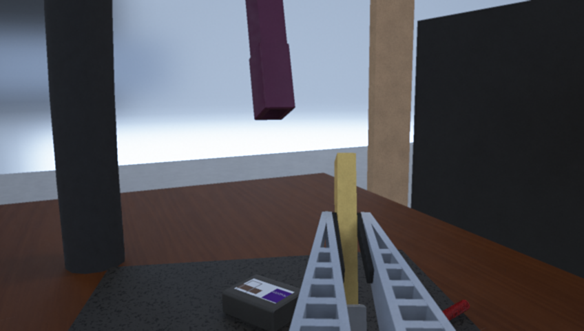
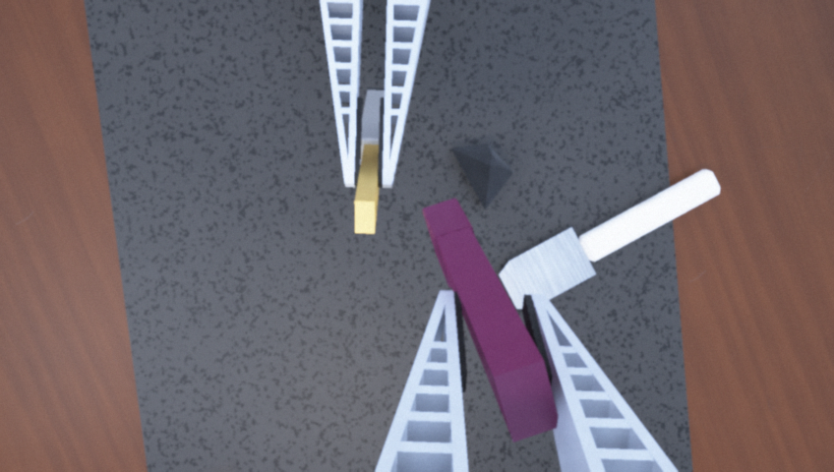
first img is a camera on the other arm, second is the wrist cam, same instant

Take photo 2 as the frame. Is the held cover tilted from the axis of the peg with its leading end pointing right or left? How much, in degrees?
Left, 7 deg

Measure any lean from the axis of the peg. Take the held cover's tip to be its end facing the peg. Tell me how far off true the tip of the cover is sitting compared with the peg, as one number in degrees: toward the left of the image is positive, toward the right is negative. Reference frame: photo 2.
7°

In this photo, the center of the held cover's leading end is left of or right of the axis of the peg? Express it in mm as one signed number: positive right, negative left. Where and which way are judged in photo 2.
22.9

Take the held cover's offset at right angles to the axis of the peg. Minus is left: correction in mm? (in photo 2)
-22.9 mm

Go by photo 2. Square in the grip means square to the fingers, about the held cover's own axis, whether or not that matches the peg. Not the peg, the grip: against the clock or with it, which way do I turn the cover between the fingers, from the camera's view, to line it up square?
with

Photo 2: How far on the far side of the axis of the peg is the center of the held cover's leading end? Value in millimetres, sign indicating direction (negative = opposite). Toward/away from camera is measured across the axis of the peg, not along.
-4.1

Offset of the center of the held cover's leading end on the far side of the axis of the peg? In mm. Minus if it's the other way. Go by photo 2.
-4.1

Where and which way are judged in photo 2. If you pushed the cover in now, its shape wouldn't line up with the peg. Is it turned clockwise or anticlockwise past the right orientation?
It's turned anticlockwise past it.

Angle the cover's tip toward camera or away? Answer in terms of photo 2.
toward

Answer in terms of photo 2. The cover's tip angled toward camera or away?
away
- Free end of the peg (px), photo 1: (344, 157)
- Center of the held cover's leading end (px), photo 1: (274, 114)
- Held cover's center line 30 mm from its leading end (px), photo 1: (265, 25)
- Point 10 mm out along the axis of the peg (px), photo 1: (344, 128)
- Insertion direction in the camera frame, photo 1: [-0.02, 0.97, -0.26]
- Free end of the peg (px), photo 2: (364, 217)
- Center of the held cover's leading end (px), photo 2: (445, 226)
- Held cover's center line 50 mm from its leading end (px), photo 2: (487, 314)
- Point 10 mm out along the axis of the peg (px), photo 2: (362, 233)
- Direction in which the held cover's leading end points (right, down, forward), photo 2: [-0.14, -0.38, 0.91]
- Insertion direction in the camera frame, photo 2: [-0.02, -0.49, 0.87]
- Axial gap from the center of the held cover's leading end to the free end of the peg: 12.6 mm
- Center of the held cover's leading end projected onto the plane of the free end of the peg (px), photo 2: (443, 206)
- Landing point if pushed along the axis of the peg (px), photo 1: (273, 152)

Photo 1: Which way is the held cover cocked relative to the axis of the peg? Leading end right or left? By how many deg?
Right, 6 deg

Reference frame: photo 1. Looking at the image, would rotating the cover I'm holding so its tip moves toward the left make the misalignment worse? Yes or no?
No
